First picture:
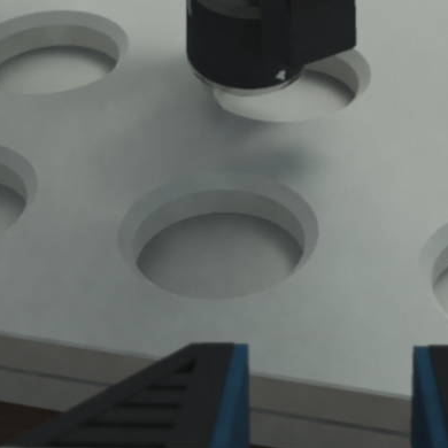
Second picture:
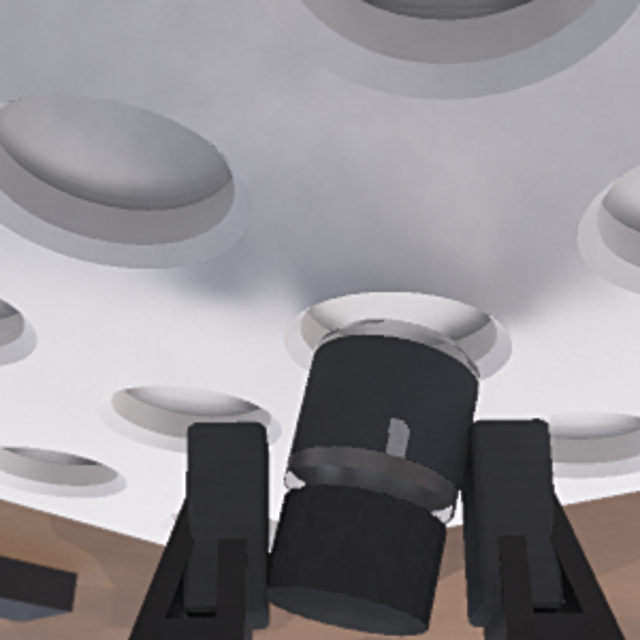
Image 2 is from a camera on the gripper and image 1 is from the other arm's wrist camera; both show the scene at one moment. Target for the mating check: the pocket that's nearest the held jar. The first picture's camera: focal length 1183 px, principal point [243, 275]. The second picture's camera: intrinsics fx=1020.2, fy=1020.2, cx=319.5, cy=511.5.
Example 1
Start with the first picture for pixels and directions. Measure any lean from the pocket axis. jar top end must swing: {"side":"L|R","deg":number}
{"side":"L","deg":4}
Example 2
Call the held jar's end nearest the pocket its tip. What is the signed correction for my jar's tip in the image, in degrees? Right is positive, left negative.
4°
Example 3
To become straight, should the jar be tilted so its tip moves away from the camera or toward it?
It should be tilted so its tip moves toward the camera.
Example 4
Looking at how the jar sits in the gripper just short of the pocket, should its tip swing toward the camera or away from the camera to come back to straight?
Its tip should swing 7° toward the camera.
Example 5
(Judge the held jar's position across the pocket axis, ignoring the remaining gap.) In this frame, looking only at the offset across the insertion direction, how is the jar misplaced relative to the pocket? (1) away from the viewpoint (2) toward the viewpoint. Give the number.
2
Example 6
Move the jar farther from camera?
Yes
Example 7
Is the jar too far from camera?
No
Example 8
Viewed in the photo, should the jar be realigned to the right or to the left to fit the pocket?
Right
